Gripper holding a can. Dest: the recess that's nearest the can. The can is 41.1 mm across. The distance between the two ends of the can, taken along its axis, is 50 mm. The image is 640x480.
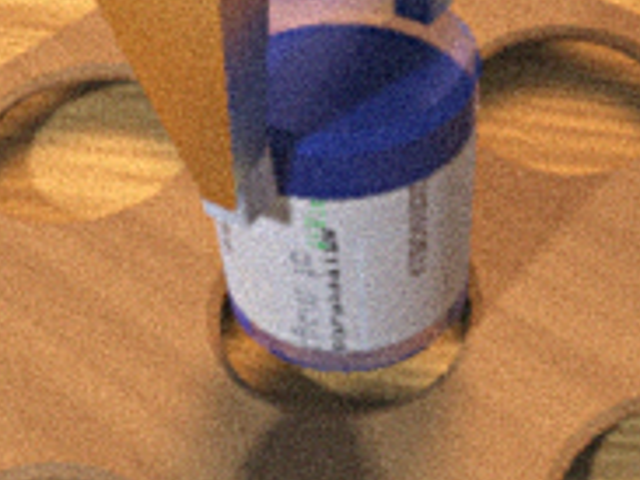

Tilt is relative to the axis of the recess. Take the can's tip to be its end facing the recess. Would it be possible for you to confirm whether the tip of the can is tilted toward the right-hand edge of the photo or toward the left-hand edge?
It is tilted toward the left-hand edge.
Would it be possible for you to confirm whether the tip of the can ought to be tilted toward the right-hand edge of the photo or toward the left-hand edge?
It ought to be tilted toward the right-hand edge.
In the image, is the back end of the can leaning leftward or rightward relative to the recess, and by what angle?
Rightward, 2°
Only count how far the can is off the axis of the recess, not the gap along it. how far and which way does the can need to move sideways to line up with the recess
1 mm left
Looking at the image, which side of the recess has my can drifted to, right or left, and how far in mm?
Right, 1 mm
